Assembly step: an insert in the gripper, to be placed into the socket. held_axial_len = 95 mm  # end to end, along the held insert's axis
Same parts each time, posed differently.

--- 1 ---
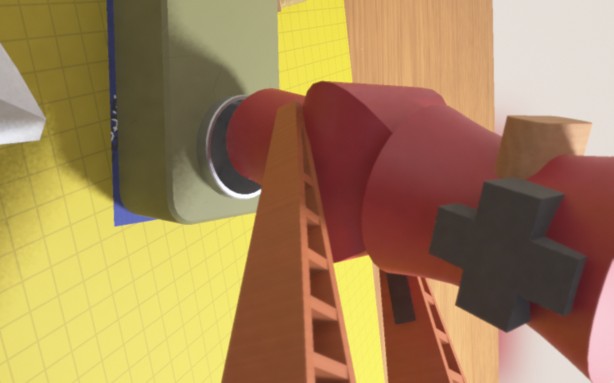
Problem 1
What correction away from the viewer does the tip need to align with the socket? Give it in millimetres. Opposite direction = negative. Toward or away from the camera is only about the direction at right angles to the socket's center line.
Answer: -2.4
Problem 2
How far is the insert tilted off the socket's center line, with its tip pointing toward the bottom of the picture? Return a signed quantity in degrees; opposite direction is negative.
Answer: -14
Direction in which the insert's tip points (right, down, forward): [-0.57, -0.24, 0.78]

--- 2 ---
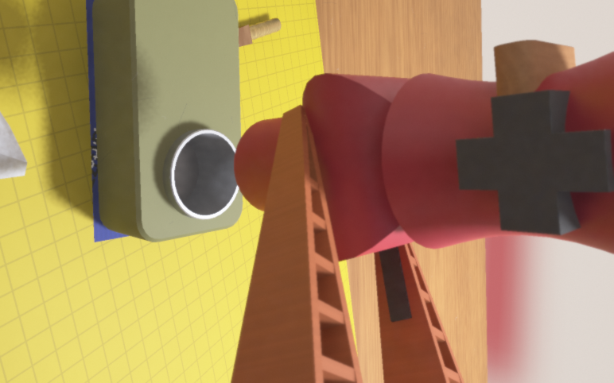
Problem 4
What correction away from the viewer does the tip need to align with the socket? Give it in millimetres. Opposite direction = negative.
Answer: 1.4
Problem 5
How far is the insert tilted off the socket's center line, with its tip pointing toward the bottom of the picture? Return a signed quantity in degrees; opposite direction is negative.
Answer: 3
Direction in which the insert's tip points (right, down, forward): [-0.60, 0.05, 0.80]

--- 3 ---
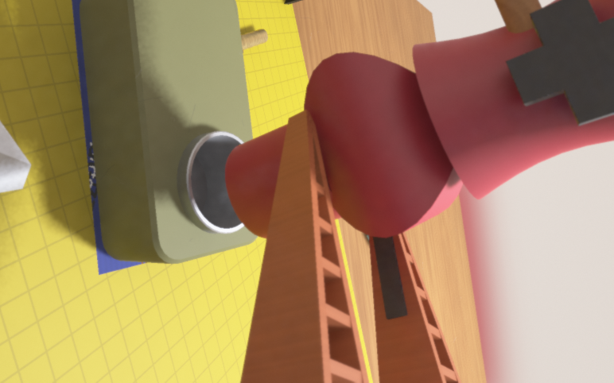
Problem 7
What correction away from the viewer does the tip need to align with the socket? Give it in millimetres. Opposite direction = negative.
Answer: 3.1
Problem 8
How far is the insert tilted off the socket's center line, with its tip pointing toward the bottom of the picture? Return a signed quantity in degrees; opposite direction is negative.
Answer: 13
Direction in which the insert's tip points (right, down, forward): [-0.78, 0.35, 0.52]

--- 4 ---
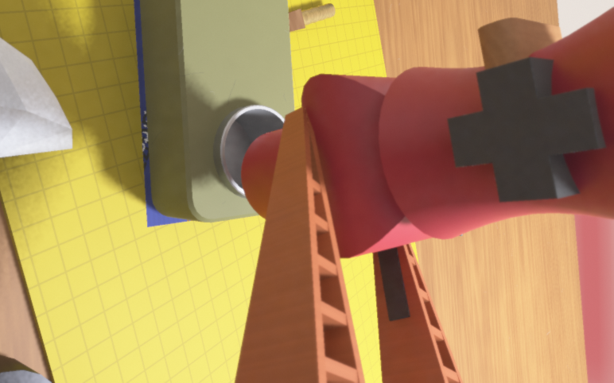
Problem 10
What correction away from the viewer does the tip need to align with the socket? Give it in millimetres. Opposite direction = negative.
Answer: 4.7
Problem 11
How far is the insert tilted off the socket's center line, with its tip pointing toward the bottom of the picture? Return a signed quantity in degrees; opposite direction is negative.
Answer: 6
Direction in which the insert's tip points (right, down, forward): [-0.56, 0.16, 0.81]

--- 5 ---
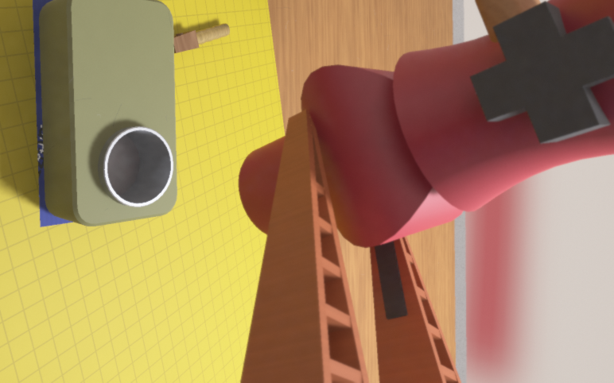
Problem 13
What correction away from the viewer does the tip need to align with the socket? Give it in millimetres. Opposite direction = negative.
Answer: -4.4
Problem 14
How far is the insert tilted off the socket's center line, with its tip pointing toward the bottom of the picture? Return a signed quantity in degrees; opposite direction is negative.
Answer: 20
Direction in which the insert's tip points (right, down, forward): [-0.64, 0.33, 0.69]
